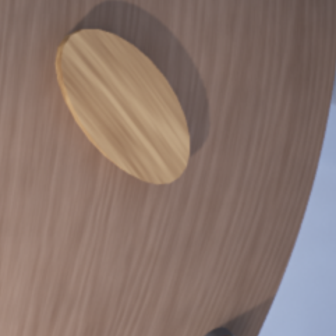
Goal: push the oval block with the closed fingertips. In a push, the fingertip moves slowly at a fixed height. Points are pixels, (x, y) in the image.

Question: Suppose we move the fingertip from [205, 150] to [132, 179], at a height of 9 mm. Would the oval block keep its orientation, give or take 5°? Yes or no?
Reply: No
